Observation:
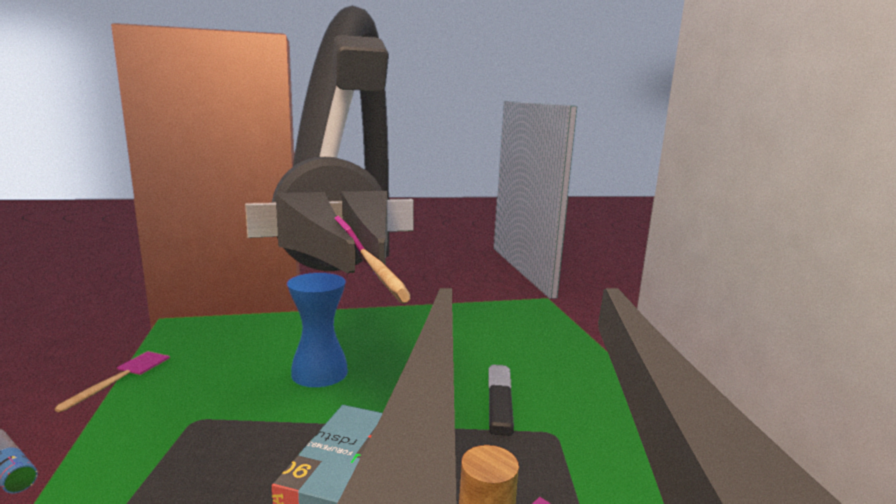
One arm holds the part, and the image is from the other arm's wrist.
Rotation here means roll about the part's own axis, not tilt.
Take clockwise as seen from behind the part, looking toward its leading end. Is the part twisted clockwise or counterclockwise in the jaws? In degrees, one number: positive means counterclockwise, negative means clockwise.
-31
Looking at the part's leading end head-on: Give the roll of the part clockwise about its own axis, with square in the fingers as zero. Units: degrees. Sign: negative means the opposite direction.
-31
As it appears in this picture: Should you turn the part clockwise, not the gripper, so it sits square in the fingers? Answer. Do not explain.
Yes
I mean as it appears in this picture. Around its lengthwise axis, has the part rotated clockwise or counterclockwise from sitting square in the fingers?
Counterclockwise
